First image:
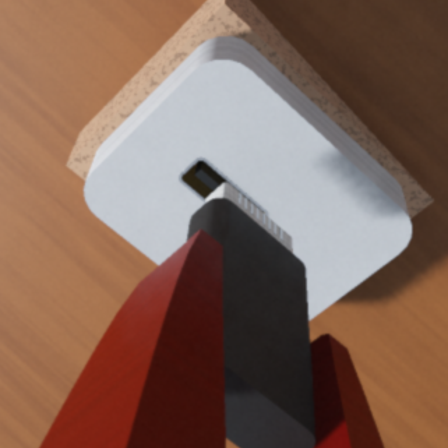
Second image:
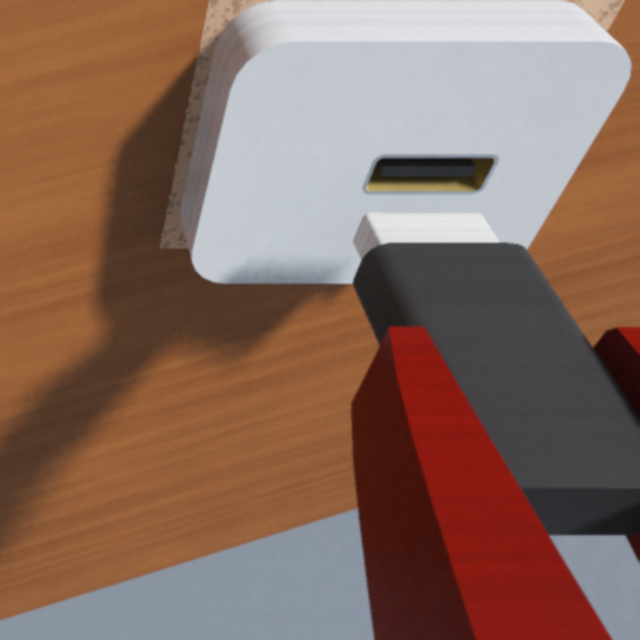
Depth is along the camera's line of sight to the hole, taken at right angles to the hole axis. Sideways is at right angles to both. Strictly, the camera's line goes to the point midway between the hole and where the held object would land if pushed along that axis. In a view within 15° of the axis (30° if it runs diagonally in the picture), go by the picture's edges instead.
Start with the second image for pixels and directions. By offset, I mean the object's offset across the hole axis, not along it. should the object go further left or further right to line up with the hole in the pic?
further right

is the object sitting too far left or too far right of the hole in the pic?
too far left
